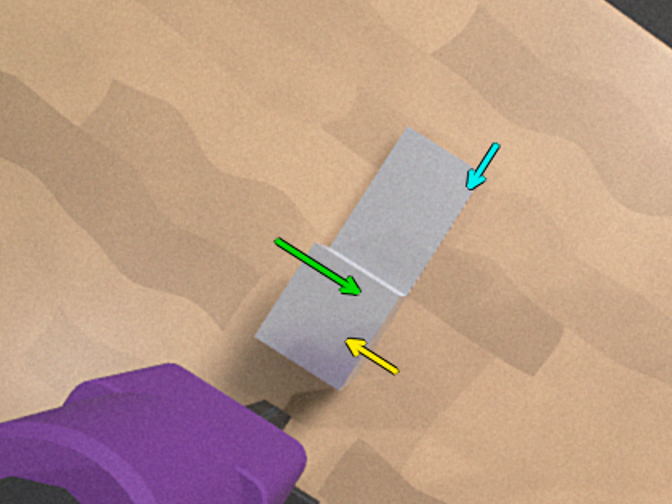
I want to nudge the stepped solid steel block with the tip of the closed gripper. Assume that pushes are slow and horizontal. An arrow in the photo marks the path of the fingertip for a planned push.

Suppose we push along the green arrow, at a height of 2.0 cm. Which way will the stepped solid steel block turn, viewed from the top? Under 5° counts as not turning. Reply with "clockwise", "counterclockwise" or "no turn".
no turn
